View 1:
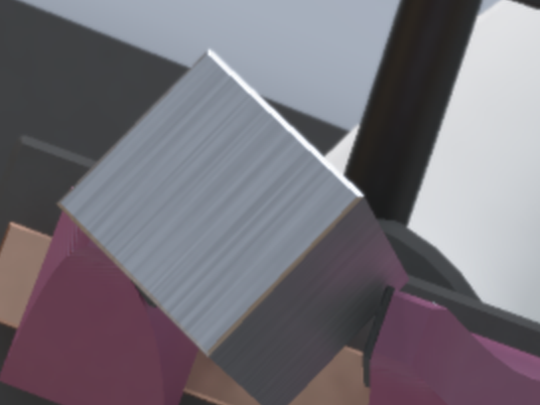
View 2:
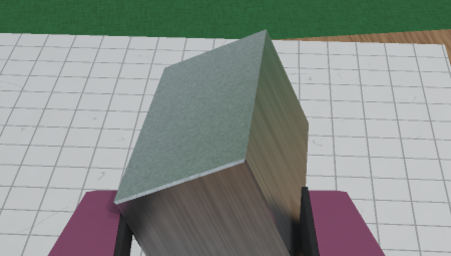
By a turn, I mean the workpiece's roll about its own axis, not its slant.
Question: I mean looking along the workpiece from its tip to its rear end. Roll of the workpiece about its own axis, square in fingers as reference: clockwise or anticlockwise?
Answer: clockwise
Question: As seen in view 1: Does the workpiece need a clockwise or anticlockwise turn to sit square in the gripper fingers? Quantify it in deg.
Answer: anticlockwise, 25°
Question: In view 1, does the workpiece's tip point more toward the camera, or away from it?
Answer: toward
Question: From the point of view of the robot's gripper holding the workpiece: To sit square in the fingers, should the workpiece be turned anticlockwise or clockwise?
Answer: clockwise
